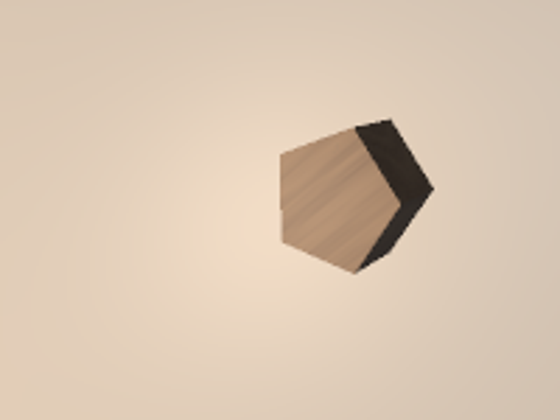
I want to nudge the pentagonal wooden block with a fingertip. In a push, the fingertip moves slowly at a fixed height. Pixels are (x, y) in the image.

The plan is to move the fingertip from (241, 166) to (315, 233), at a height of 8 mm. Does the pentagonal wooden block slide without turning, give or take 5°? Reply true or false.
false
